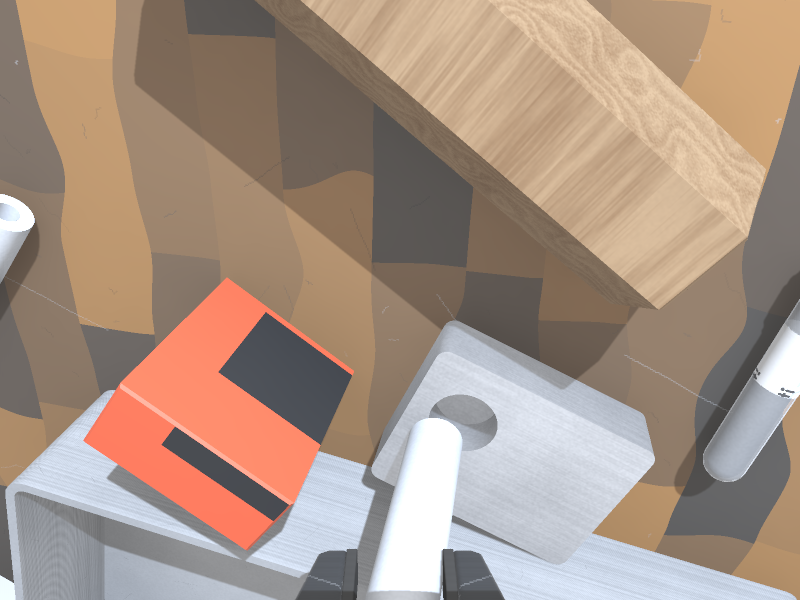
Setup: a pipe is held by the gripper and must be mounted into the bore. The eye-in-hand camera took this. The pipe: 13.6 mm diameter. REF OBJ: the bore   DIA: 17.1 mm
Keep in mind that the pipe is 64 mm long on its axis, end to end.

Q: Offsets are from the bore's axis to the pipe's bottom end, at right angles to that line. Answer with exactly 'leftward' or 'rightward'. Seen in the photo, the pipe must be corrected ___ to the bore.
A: rightward

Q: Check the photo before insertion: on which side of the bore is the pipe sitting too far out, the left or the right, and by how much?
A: The left, 5.9 mm

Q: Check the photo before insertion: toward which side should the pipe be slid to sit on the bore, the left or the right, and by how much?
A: The right, 5.9 mm

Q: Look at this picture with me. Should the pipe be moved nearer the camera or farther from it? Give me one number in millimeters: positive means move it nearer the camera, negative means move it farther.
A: +5.5 mm

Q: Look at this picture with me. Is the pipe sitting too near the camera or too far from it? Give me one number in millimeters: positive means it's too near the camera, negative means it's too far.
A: -5.5 mm
